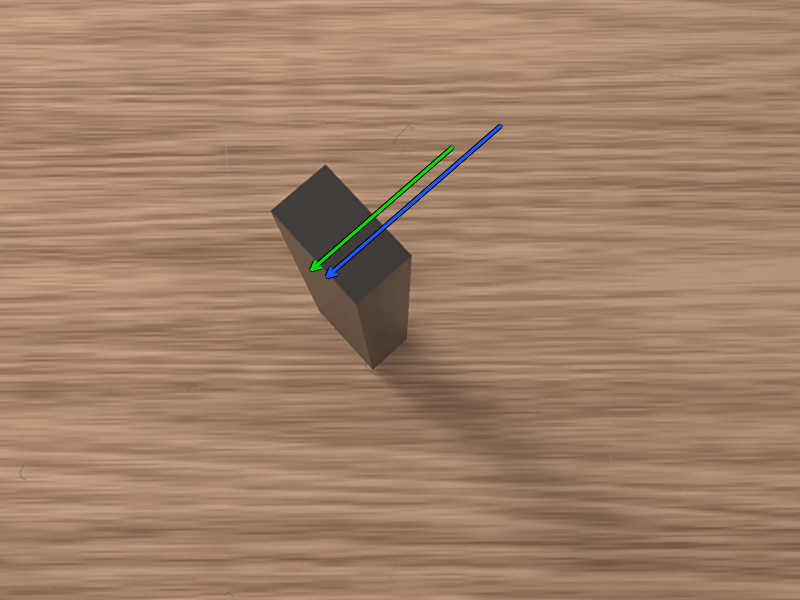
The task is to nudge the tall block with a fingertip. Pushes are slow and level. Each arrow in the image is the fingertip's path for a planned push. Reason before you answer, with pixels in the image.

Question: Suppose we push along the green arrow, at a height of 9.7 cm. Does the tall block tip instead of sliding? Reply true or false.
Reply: Center of mass: [354, 289]
Path: [452, 147] to [312, 269]
The push is 9.7 cm up, and the edge of the base is 0.8 cm past the center of mass.
Tipping takes table friction over about 0.1, and most tables have more.
Answer: true
